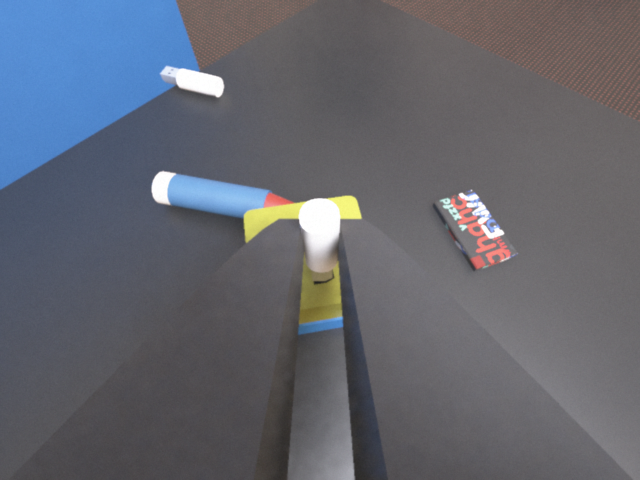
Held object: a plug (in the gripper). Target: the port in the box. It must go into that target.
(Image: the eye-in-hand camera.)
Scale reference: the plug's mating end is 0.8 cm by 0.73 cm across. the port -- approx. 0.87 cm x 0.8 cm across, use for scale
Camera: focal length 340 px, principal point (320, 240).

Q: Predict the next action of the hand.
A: Roll the plug 10° counterclockwise, as seen from its top. Then guide it straight in.

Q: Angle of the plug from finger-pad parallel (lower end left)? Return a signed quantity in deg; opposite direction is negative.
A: -1

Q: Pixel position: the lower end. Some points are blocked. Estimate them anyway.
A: (322, 271)

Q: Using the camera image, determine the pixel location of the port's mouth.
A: (322, 272)

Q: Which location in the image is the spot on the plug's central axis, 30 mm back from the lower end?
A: (320, 231)

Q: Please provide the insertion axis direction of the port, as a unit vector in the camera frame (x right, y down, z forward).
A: [0.00, 0.47, 0.88]

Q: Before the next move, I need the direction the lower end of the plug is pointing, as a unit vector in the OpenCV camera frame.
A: [0.03, 0.47, 0.88]

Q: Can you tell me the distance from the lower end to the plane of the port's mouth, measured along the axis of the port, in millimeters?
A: 1 mm

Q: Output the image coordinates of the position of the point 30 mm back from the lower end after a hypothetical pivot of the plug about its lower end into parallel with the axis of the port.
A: (322, 231)

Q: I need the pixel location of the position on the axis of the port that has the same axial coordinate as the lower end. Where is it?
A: (322, 270)

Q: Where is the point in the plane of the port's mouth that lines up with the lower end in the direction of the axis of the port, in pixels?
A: (322, 272)
